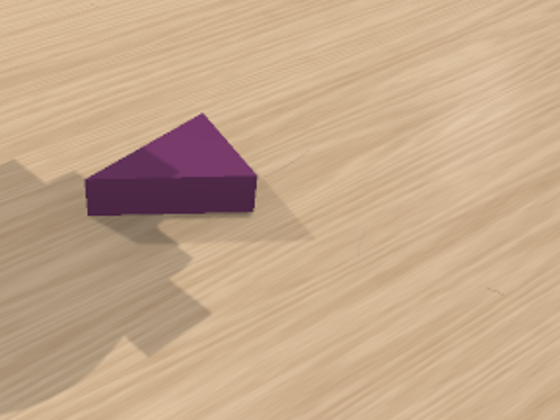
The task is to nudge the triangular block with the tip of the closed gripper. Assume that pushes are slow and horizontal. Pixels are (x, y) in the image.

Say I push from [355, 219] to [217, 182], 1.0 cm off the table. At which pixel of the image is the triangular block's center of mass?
[182, 172]

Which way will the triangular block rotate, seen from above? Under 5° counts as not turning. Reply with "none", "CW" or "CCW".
none
